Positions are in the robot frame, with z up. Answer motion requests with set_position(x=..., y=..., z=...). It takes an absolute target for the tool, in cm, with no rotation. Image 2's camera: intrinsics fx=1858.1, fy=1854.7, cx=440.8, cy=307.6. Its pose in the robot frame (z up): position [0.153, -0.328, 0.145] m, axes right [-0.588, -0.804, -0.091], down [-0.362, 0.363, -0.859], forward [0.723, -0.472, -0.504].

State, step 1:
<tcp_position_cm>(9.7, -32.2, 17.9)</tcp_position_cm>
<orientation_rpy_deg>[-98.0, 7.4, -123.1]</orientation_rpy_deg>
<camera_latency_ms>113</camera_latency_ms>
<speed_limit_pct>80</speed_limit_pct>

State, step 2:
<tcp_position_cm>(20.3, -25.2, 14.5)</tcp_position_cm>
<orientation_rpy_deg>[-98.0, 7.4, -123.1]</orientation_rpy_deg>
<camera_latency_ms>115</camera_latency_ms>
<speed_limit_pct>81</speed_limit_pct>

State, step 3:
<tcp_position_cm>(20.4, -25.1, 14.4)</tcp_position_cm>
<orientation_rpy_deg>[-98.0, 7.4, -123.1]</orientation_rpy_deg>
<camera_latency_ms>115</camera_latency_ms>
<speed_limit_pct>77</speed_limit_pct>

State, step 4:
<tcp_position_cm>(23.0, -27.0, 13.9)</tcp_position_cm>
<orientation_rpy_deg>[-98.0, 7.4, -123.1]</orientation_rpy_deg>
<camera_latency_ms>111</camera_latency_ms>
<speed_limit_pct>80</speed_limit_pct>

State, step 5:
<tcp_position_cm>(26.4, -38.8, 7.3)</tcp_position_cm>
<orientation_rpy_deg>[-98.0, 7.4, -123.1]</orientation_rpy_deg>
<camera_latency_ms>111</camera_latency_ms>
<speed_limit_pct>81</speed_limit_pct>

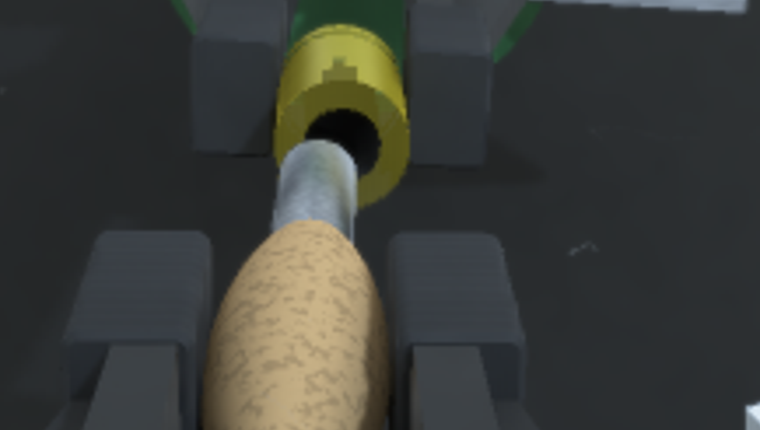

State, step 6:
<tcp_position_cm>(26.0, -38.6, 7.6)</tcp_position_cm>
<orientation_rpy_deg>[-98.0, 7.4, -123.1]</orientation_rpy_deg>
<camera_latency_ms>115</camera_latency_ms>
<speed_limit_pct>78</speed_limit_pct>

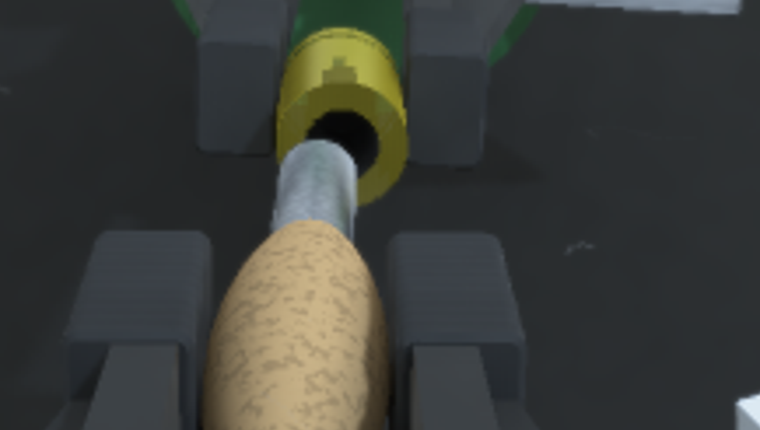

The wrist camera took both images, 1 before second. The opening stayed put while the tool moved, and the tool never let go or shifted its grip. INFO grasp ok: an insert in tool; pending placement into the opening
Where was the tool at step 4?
(23.0, -27.0, 13.9)
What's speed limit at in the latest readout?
78%
